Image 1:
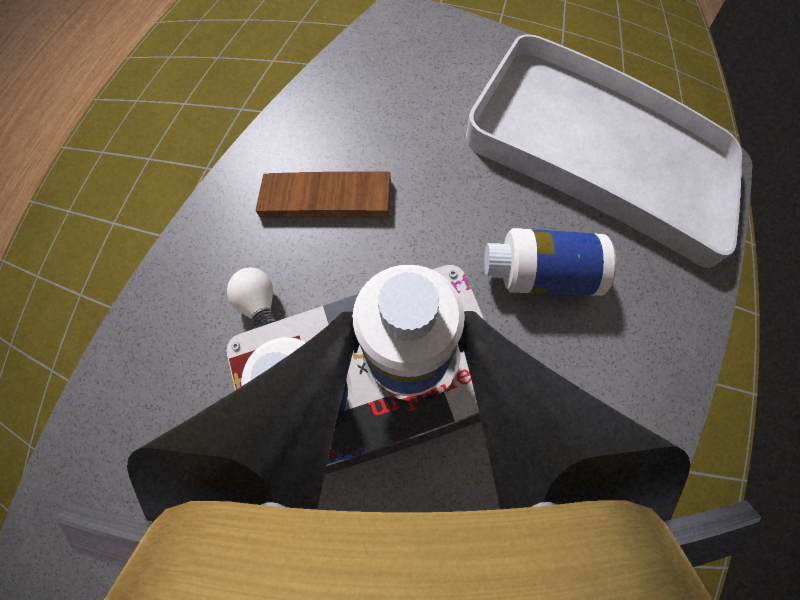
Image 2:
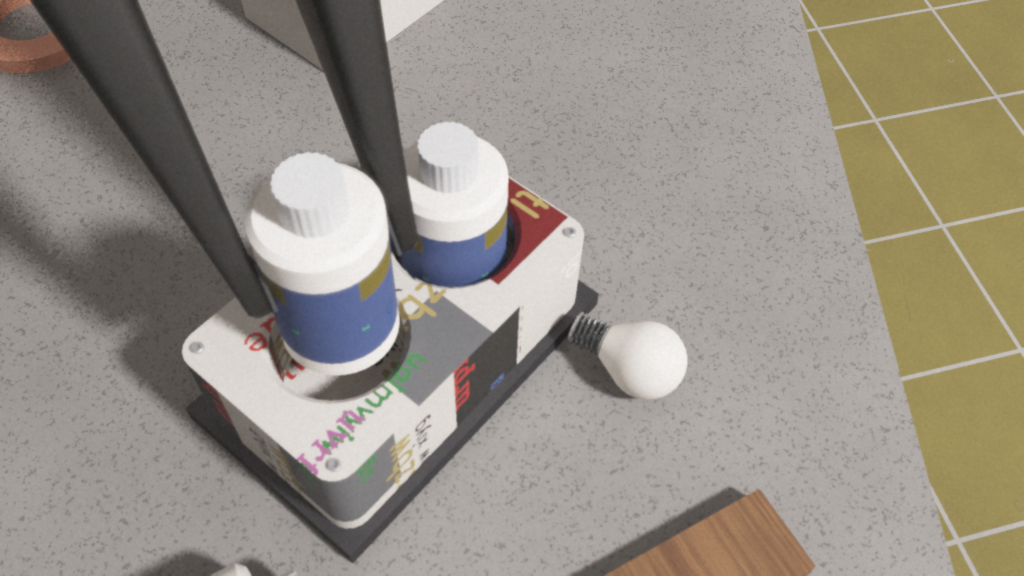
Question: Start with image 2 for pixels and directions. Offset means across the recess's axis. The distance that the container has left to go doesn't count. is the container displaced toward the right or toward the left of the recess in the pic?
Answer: toward the right
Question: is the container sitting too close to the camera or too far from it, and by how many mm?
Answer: too far from the camera, 2.2 mm
